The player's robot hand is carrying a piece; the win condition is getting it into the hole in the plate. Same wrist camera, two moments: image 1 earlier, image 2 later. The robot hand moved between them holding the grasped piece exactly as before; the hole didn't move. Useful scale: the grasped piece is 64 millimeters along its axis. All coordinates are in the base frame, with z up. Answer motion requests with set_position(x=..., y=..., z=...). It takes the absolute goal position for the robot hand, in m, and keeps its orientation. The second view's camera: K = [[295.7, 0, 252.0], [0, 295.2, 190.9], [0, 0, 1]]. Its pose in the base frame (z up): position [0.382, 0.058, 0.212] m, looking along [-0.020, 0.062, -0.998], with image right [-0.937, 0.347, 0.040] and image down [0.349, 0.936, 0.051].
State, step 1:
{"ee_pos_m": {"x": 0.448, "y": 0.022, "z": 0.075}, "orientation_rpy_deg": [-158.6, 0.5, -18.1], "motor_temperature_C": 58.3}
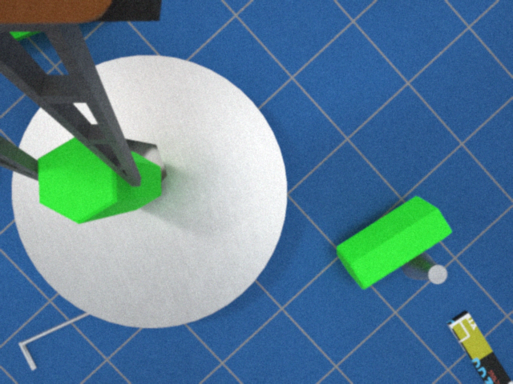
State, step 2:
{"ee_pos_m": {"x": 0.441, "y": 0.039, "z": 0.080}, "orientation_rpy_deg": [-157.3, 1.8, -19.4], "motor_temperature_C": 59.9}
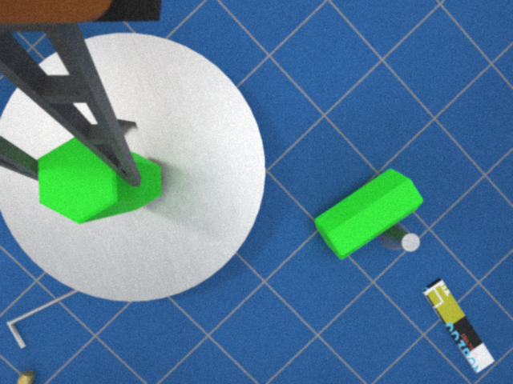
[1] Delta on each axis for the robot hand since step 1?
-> {"x": -0.007, "y": 0.017, "z": 0.005}

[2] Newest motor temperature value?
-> 59.9 C
